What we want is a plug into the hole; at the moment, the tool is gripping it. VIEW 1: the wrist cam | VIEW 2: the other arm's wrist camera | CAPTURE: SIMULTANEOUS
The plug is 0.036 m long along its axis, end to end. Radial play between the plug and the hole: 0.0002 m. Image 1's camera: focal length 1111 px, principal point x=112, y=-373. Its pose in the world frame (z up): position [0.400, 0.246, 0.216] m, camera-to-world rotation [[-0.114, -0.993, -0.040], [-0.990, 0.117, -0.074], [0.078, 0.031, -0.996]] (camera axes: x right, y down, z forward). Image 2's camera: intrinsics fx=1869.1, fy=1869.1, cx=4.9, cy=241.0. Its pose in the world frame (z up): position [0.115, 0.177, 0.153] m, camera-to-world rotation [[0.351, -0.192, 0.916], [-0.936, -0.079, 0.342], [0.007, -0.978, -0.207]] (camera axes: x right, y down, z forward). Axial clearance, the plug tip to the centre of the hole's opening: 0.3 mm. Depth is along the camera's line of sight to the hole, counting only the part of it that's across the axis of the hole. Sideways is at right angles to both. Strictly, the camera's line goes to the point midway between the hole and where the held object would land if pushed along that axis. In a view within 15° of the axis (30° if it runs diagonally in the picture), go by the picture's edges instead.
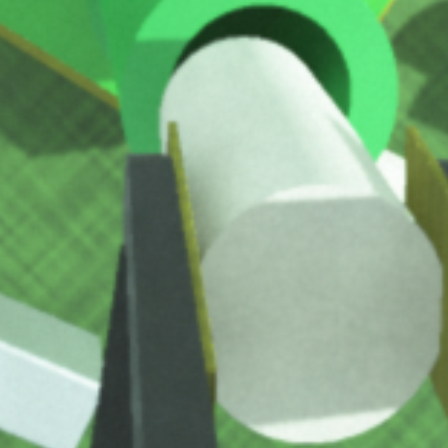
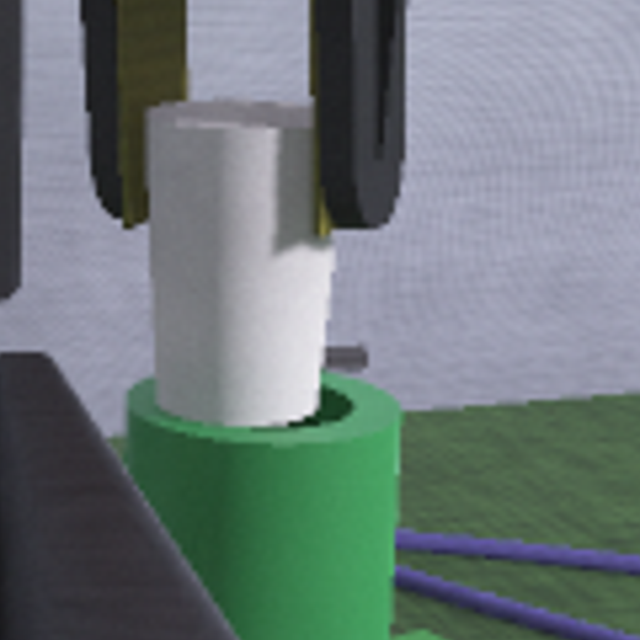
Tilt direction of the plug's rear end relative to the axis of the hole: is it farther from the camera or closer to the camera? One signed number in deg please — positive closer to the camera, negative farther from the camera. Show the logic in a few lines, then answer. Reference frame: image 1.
If it were straight, the plug would be seen about 28° from end-on
It's seen about 28° from end-on
Its rear end leans 28 - 28 = 0°
=> 0
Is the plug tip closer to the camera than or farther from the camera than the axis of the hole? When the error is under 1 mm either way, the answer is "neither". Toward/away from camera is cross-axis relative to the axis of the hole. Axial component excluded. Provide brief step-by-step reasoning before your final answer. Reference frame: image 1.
Image 1: tip at x=240, y=117, hole at x=260, y=96
Image 2: tip at x=236, y=401, hole at x=262, y=401
Let g be the gap along the axis, d the offset away from image 1's camera, and s the offset to the right in image 1
s ≈ -3.3 mm
In image 1 it looks 1.2 mm out along the axis: 0.46 g + 0.89 d + 0.02 s = 1.2
In image 2 it looks -0.2 mm out along the axis: 0.96 g - 0.29 d + 0.02 s = -0.2
Solving: g = 0.3 mm, d = 1.3 mm
=> Farther
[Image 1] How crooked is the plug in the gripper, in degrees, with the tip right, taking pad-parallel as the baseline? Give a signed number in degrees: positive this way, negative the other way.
-3
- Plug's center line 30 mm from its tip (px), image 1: x=301, y=272
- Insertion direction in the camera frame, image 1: [-0.08, -0.03, 1.00]
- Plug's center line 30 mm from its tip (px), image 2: x=243, y=162
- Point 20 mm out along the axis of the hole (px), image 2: x=267, y=244
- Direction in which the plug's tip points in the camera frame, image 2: [0.00, 0.98, 0.22]
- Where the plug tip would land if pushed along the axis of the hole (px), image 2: x=236, y=403
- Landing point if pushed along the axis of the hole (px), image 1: x=240, y=116
